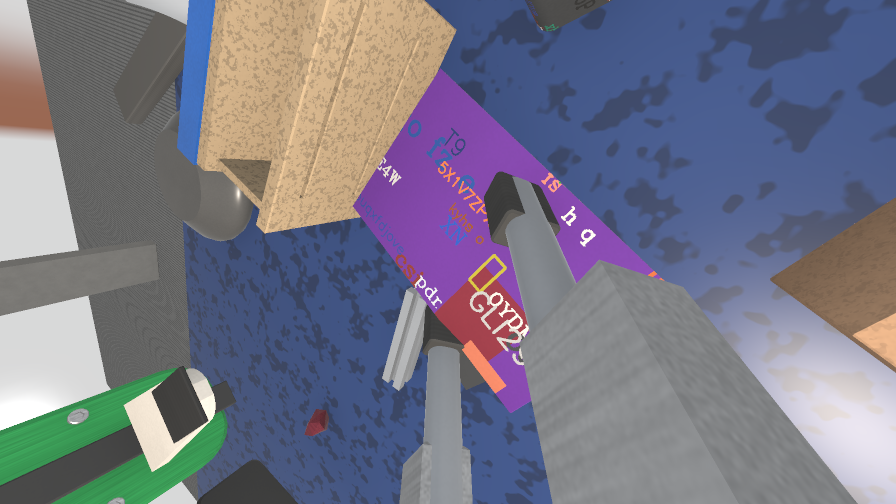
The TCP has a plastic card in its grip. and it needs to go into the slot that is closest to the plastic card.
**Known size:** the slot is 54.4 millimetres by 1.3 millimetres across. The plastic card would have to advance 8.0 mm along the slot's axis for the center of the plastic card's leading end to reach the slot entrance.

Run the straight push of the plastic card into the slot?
No. Swing the plastic card's back end 9° toward the top of the picture and 3° away from the viewer, pivoting on its leading end. Twist it 3° anticlockwise, as seen from its back end. Shift the plastic card 2.8 mm toward the top of the picture and 1.2 mm away from the viewer. Then slide it straight in.
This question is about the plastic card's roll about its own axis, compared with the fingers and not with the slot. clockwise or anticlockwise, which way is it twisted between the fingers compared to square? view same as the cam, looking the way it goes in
clockwise
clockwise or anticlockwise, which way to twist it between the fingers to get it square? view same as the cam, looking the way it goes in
anticlockwise
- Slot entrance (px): (381,126)
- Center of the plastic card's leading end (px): (391,145)
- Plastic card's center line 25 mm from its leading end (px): (438,198)
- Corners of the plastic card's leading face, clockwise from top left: (437,72), (438,73), (356,203), (354,203)
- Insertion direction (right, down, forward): [-0.74, -0.63, 0.24]
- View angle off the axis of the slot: 53°
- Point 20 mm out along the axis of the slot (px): (424,159)
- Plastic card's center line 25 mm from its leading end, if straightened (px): (448,189)
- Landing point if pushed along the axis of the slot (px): (375,132)
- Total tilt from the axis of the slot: 10°
